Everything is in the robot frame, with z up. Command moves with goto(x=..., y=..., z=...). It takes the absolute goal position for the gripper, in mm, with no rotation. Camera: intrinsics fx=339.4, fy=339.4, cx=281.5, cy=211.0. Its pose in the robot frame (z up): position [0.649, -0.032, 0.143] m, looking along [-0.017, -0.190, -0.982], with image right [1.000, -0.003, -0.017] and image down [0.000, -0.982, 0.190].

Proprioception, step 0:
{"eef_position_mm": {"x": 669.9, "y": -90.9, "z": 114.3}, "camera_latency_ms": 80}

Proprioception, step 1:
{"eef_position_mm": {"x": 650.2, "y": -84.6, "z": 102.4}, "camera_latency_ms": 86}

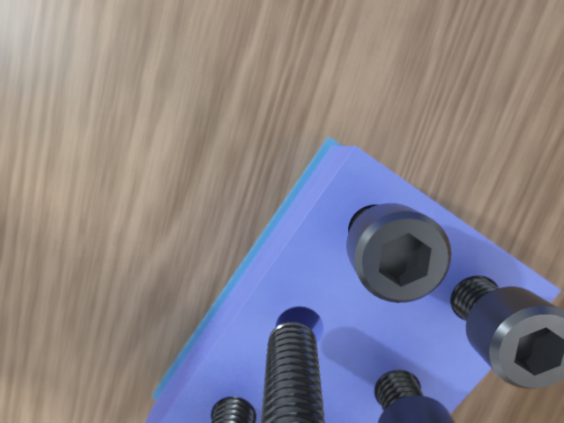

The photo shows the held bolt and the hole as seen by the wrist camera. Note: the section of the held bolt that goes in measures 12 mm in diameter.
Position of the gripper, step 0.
{"x": 669.9, "y": -90.9, "z": 114.3}

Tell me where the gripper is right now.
{"x": 650.2, "y": -84.6, "z": 102.4}
